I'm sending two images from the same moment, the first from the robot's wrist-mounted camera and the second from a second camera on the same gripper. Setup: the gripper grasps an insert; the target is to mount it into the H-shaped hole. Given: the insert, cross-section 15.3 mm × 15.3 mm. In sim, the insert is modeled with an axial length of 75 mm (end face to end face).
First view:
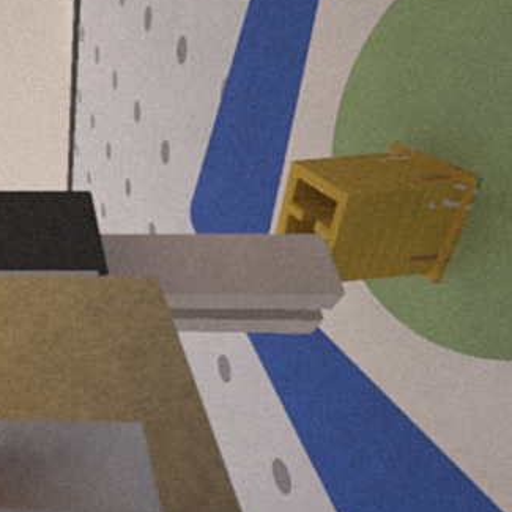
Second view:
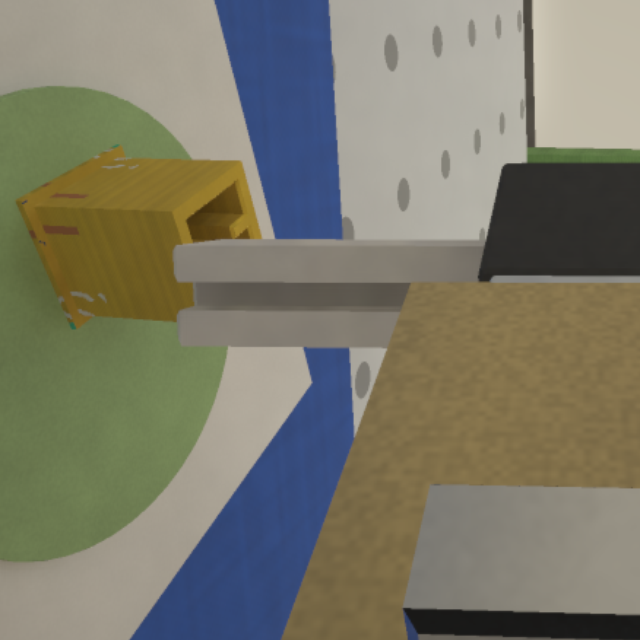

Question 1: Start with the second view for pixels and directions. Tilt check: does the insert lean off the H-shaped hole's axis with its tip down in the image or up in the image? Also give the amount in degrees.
Down, 2.8 deg

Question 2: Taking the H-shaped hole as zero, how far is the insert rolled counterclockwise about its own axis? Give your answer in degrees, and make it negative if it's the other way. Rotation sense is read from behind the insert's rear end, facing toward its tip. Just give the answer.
-24.1

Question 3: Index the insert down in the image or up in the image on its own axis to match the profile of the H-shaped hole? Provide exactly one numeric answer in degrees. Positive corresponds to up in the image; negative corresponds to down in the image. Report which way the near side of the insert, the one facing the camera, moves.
-24.1

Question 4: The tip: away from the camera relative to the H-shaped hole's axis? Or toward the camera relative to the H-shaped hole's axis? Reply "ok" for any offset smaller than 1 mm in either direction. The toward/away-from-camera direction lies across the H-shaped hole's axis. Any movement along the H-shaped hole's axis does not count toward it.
Toward

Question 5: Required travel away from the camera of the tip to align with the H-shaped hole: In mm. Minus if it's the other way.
21.4

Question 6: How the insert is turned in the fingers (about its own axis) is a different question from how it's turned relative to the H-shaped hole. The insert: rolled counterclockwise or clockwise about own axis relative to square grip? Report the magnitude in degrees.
Clockwise, 24.1 deg

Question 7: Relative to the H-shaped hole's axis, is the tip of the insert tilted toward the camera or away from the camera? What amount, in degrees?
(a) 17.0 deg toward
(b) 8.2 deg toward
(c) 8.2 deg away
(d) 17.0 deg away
b

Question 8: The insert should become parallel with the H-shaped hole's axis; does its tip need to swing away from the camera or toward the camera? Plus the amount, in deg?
Away, 8.2 deg
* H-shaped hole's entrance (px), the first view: (306, 220)
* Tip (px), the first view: (321, 284)
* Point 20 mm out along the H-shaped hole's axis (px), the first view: (228, 228)
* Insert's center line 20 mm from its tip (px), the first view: (225, 283)
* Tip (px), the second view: (196, 289)
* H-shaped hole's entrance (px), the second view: (225, 240)
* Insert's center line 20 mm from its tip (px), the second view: (319, 290)
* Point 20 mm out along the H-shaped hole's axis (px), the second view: (323, 245)
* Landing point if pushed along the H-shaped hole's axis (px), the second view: (145, 286)
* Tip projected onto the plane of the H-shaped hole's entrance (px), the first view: (363, 280)

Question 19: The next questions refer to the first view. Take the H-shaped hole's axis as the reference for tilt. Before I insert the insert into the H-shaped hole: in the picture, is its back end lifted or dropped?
Lifted

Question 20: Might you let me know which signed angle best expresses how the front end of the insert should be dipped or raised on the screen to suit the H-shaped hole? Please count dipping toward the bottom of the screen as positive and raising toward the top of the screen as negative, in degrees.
-5.9°
